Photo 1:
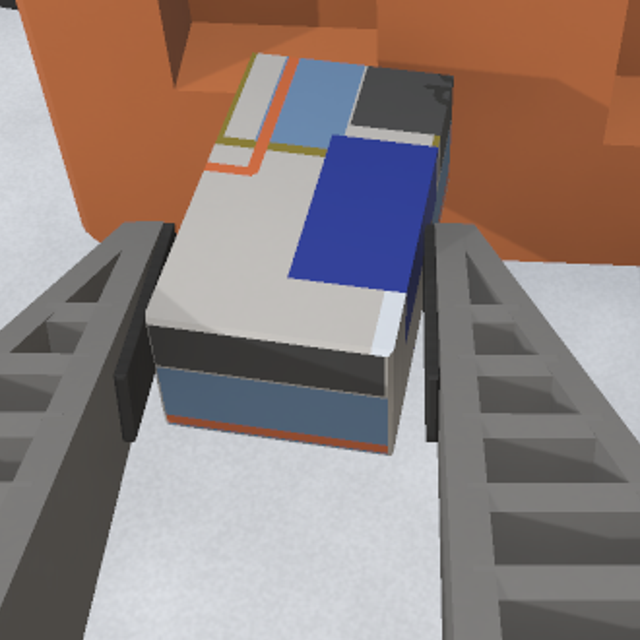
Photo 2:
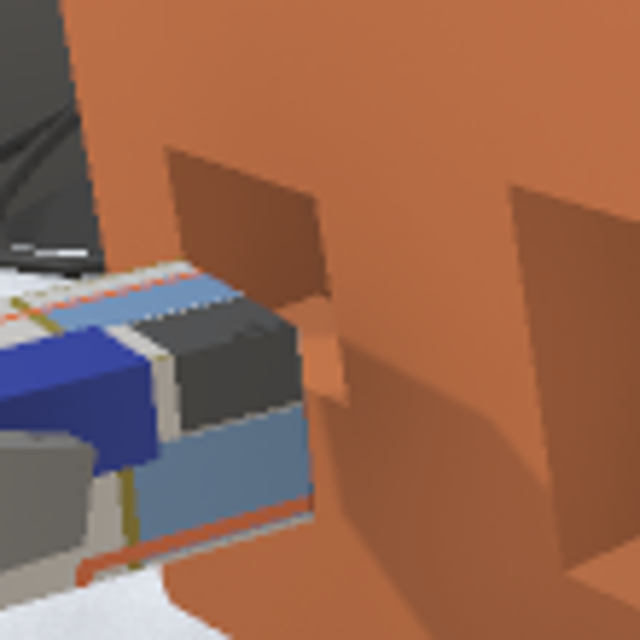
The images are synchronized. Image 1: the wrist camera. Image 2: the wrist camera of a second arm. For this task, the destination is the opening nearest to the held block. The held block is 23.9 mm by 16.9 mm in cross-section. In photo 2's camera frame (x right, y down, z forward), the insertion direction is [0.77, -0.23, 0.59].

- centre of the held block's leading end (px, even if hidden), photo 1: [354, 116]
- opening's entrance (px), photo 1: [270, 37]
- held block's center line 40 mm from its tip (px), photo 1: [277, 375]
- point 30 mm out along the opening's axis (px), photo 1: [236, 222]
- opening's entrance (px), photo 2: [253, 271]
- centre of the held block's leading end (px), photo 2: [249, 383]
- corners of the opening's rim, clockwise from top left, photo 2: [164, 145], [315, 196], [348, 406], [196, 340]
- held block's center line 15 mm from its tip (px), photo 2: [83, 426]
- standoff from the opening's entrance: 7.9 mm
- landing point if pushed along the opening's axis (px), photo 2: [326, 353]
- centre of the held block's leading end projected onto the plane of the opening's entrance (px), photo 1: [359, 72]

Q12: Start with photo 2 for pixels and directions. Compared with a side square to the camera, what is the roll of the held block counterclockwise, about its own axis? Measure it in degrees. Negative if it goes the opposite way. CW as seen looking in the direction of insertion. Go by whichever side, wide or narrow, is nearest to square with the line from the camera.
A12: -21

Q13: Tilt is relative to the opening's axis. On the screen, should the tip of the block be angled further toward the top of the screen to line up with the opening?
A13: Yes

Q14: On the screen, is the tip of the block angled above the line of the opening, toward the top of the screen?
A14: No

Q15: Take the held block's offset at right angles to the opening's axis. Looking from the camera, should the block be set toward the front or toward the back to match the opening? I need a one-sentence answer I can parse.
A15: It should be set toward the back.

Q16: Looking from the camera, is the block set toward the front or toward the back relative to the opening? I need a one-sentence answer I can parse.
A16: It is set toward the front.

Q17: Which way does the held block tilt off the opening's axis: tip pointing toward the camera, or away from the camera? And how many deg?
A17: toward, 4°

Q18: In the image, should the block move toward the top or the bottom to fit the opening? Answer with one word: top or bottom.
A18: top

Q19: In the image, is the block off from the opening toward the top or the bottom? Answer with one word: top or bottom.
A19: bottom
